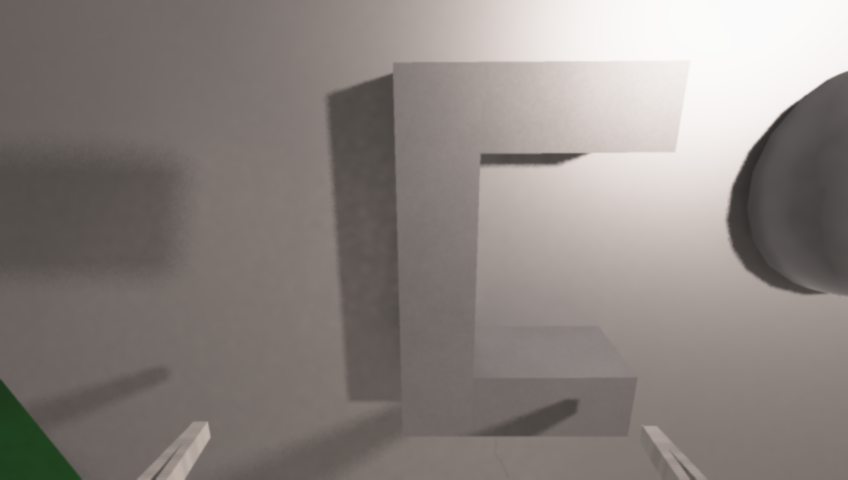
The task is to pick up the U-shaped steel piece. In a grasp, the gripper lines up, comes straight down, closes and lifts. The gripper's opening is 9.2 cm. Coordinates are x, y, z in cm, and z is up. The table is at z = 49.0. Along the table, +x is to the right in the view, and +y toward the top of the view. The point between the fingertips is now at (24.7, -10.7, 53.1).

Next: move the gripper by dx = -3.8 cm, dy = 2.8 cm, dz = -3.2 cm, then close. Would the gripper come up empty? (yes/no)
yes

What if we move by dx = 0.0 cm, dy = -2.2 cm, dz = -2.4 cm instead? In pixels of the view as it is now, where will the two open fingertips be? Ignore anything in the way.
(261, 432) and (588, 436)
